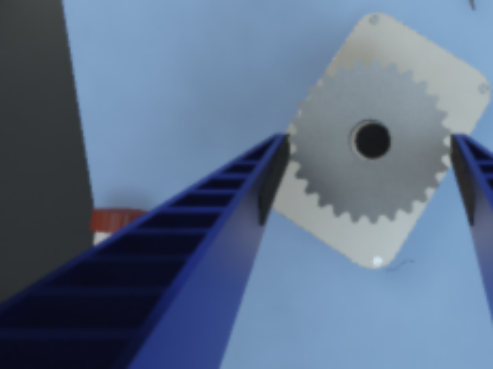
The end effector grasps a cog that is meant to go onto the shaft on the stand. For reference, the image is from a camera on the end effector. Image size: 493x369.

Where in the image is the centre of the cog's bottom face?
(370,141)
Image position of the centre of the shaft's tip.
(372,141)
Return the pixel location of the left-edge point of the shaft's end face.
(354,140)
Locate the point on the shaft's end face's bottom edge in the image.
(372,159)
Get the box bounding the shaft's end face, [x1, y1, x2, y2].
[354, 122, 391, 159]
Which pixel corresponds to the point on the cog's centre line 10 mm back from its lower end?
(370,140)
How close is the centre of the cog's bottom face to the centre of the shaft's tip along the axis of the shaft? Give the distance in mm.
Can't tell exactly from nearly end-on: probably 0 to 18 mm. A side view would settle it.
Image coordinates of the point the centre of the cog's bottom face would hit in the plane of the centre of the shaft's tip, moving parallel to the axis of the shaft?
(370,142)
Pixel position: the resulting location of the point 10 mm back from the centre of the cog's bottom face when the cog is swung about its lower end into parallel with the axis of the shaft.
(370,140)
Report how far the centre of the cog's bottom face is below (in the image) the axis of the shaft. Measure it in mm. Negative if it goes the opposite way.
0.5
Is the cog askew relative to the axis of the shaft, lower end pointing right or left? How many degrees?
Right, 1.2°
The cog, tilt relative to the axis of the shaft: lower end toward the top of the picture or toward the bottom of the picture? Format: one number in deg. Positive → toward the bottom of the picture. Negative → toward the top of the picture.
-0.1
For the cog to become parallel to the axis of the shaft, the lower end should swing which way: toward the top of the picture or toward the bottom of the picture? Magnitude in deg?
Down, 0.1°
